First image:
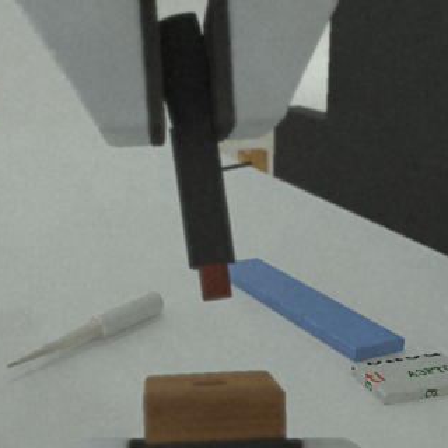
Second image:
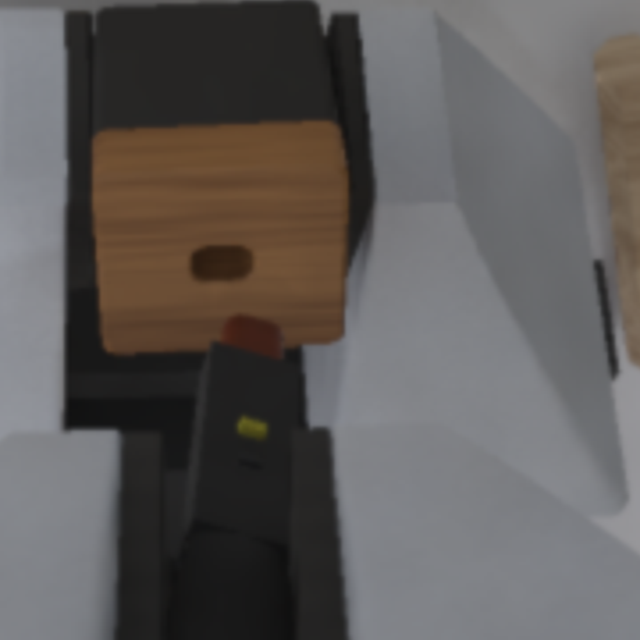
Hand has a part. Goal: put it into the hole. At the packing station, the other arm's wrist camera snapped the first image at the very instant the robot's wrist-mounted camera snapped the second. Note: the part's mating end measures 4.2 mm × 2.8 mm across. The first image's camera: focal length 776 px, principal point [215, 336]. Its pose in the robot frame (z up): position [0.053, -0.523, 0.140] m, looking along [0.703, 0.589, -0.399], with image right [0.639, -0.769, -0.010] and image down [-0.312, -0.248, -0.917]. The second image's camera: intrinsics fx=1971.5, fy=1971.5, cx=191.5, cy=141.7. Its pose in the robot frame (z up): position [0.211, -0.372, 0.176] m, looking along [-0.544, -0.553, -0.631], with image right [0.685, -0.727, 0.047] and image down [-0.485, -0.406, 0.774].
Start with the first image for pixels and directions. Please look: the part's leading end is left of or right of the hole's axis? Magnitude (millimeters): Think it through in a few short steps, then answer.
Tip at [217, 299], hole at [210, 382]
Gap along the axis ≈ 11.6 mm
Pushed straight in, it lands at [220, 378]
Its miss has a component of 10.1 px right
Scale that way ≈ 7.0 px/mm
Offset = 10.1 / 7.0 = 1.4 mm
Final answer: Right, 1.4 mm

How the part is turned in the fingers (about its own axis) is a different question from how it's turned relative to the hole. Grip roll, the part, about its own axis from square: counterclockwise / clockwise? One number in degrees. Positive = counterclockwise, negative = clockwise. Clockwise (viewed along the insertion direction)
-18

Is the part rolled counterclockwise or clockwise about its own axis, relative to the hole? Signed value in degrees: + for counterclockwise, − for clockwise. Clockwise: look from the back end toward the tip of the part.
-18

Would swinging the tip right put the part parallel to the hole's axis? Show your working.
Tip at [217, 299]
30 mm back along its center line: [187, 94]
If it were straight, that would be at [209, 82]
The difference has a component of 22.3 px left
At about 7.08 px/mm, that's 22.3 / 7.08 = 3.1 mm
Its back end leans asin(3.1 / 30) = 6° that way, so its tip points right
Final answer: No

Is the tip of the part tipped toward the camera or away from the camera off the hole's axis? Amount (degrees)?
Toward, 10 deg

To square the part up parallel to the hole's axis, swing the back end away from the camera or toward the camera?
Toward

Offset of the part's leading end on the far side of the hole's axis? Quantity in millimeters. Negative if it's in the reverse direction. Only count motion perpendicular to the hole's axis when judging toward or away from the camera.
+3.0

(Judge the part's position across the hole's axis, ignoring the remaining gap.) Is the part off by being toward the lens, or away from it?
Away from the lens, 3.0 mm.

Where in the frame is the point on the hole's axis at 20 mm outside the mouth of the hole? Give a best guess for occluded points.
[205, 240]

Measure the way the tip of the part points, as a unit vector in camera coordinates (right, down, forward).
[0.14, 0.99, -0.05]

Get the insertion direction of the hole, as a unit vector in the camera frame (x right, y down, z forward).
[0.04, 0.99, 0.13]

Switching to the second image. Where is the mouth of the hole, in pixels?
[222, 264]

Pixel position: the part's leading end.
[252, 333]

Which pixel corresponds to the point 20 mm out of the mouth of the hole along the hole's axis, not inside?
[236, 450]

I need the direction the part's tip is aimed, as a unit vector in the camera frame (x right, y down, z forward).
[0.06, -0.41, 0.91]

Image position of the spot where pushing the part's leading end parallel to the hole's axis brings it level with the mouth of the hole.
[243, 232]

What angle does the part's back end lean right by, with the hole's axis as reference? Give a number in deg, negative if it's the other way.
-5

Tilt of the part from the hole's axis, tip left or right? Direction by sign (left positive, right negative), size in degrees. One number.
-5

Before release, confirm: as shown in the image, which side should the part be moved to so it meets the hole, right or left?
Left

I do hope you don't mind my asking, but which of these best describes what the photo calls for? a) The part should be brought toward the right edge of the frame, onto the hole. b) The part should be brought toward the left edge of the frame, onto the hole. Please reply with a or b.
b

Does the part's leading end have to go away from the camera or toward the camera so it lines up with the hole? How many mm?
Away, 2.8 mm

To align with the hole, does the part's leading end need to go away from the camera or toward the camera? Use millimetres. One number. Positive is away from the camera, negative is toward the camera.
+2.8
